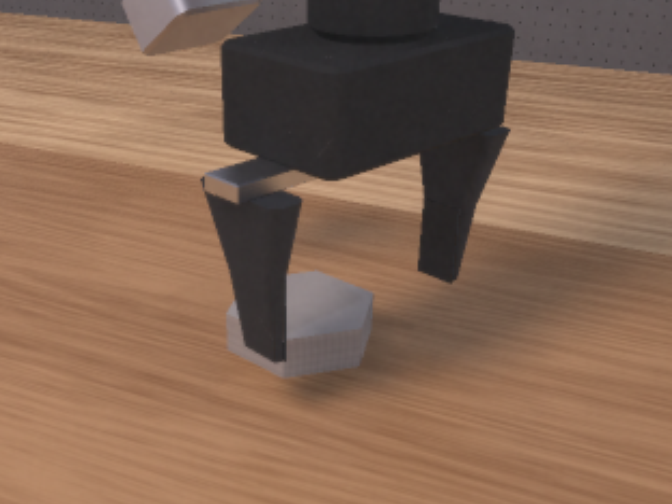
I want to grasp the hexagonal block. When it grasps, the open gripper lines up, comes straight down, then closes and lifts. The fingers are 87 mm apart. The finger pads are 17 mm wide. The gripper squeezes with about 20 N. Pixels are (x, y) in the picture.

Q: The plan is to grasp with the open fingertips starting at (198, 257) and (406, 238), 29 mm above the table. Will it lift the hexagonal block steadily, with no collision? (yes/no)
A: no
